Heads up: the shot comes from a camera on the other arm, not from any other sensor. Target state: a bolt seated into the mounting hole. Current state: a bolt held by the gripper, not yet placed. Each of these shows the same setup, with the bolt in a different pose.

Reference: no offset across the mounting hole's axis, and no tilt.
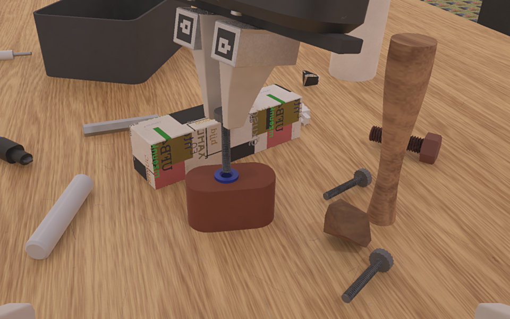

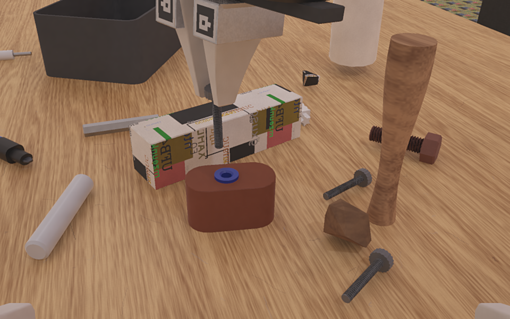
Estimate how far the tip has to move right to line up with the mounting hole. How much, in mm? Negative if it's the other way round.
3.9
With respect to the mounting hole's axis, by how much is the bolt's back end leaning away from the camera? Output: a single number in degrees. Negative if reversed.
-6
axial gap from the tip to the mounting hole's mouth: 14.1 mm

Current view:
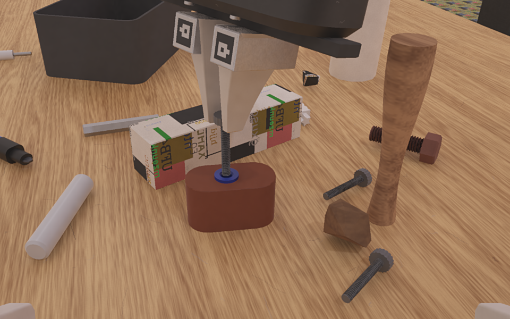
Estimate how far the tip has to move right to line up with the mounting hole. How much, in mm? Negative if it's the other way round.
0.2
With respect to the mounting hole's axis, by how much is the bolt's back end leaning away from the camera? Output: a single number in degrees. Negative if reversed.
0
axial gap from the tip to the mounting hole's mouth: 0.2 mm

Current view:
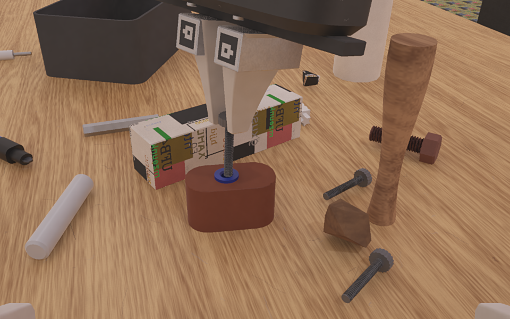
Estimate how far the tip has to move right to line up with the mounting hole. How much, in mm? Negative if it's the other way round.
-0.9
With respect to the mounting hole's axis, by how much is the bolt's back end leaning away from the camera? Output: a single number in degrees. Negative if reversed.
-1
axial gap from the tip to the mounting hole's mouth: 0.2 mm

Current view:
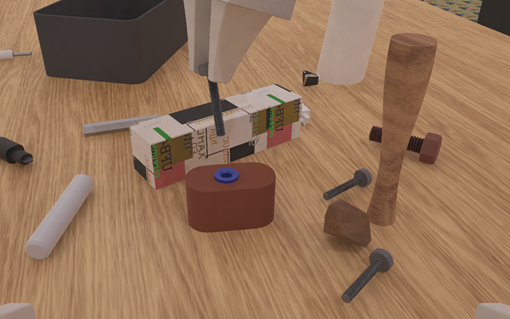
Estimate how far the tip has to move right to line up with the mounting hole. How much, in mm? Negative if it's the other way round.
2.5
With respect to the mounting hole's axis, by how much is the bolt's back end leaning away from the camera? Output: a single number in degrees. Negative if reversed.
9
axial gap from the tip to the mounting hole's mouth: 28.7 mm

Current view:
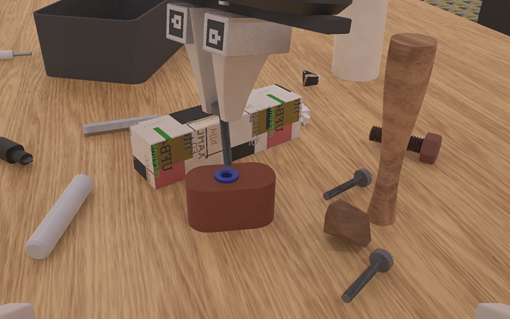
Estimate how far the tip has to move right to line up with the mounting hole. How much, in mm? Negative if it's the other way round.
-1.0
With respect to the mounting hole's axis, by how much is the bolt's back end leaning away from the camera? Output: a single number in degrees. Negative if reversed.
1
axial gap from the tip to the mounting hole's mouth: 5.4 mm

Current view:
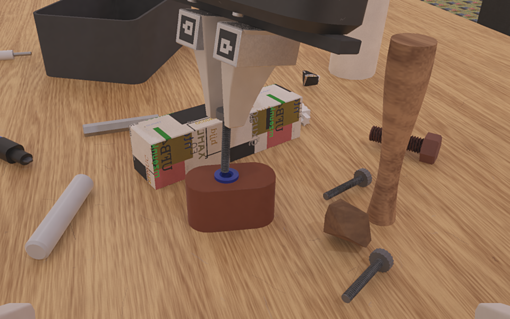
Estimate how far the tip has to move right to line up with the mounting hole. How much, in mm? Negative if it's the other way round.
0.9
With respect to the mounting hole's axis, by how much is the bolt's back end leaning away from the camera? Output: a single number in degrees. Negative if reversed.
4
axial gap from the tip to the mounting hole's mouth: 0.3 mm
